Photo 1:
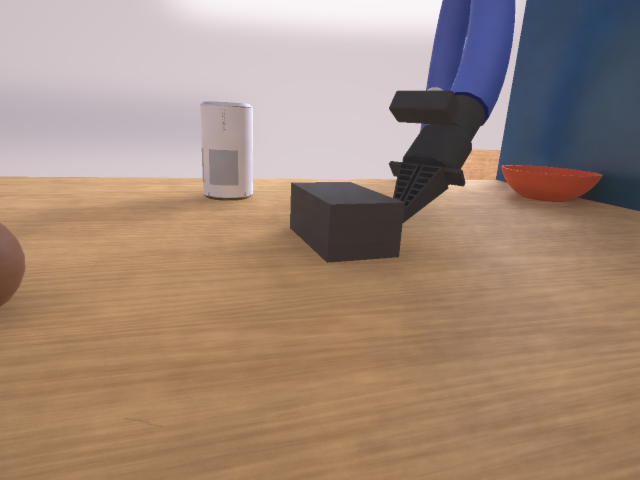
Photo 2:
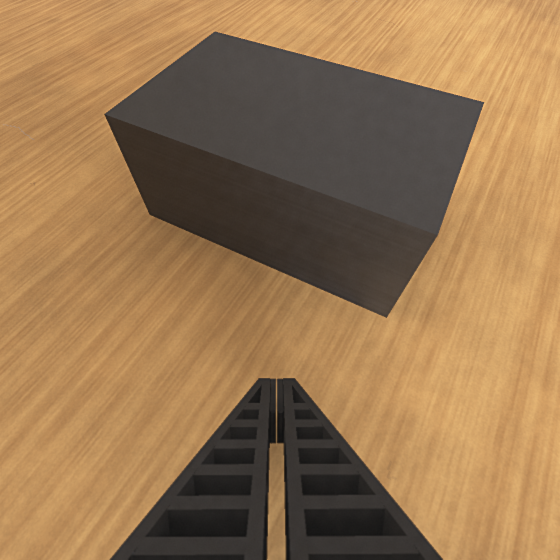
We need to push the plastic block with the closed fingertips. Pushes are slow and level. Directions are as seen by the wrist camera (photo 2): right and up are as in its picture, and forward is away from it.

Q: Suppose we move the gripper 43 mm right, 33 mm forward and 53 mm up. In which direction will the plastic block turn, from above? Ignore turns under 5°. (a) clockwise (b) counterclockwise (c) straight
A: b
